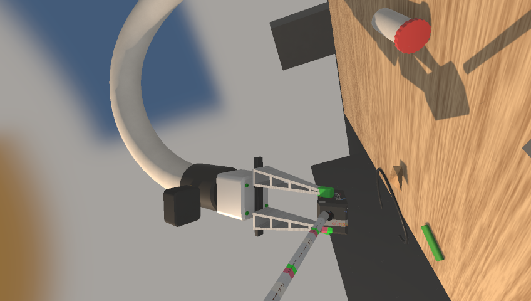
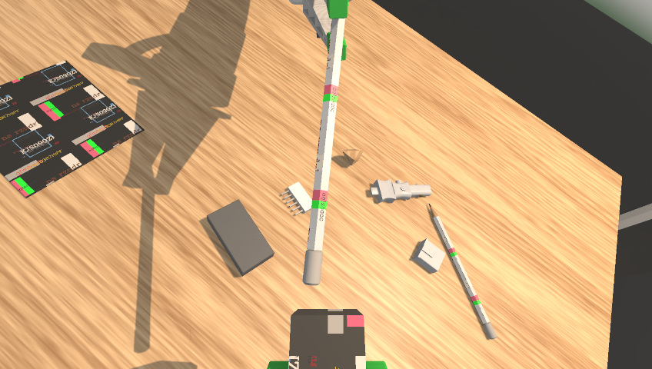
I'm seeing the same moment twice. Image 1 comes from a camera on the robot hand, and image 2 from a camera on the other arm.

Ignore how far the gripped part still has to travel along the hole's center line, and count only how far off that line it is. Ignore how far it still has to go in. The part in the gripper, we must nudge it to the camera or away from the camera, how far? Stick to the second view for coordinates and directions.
Away from the camera, 3.6 mm.

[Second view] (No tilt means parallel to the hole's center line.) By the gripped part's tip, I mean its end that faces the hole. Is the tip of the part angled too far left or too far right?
Too far left

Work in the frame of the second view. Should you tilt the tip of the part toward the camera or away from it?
toward

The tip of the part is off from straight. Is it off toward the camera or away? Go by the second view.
away

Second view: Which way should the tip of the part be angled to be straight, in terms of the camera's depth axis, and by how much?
Toward the camera, 15°

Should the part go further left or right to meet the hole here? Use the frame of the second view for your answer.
right

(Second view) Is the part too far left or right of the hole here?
left

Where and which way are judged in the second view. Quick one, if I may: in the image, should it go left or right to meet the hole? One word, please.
right
